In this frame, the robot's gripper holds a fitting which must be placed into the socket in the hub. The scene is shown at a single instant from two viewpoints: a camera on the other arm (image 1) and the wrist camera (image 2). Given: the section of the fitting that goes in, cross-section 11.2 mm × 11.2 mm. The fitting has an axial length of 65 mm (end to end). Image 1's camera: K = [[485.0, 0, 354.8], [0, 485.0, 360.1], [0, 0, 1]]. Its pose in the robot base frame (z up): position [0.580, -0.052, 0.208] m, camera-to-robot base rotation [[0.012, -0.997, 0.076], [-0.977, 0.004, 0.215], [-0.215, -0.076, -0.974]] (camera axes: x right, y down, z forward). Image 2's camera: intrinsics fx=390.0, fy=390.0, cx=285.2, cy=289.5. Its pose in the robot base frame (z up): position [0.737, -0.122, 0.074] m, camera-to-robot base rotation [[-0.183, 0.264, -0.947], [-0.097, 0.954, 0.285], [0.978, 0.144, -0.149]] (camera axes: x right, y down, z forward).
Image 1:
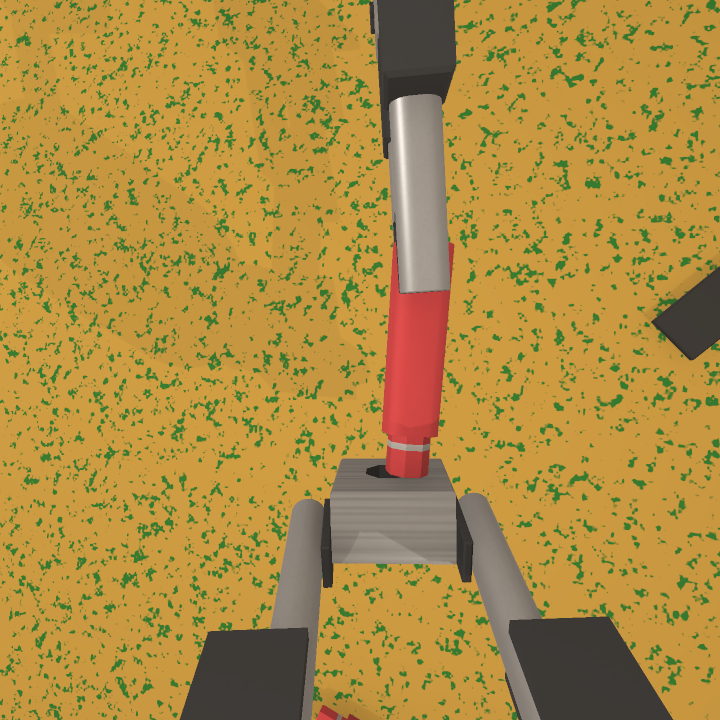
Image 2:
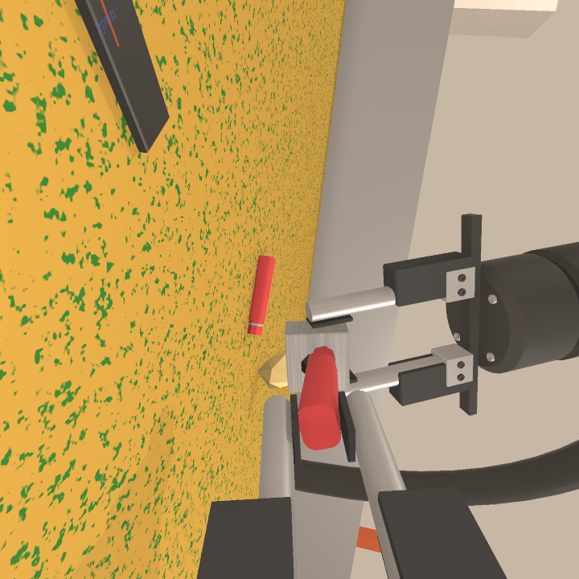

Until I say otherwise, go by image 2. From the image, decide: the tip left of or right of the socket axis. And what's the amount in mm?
right, 5.0 mm

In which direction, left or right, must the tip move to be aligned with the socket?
left

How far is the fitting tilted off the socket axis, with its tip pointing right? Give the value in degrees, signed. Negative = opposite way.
+4.4

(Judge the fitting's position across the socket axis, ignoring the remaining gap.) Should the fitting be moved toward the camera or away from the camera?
away from the camera

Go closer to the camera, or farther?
Farther.

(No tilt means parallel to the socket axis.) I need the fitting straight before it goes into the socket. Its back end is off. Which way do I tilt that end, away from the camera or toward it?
Away from the camera.

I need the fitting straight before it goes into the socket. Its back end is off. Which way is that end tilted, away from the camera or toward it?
Toward the camera.

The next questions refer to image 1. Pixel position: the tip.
(406, 473)

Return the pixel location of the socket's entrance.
(388, 471)

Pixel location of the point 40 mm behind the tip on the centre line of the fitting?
(416, 332)

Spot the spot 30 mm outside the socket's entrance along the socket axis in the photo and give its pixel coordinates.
(386, 369)

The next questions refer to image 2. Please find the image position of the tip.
(323, 356)

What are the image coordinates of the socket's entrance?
(314, 365)

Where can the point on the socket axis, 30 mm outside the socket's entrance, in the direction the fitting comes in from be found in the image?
(317, 398)

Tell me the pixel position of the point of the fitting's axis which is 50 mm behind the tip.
(320, 405)

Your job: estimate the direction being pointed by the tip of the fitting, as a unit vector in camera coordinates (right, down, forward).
[0.12, -0.20, 0.97]

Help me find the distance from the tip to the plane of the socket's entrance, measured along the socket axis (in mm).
0.9 mm

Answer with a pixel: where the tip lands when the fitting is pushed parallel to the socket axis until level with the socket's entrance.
(323, 356)

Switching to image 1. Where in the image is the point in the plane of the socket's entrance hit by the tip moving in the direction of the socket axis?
(406, 476)

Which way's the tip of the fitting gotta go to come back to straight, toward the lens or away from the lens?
Away

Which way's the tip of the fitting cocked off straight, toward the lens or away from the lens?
Toward
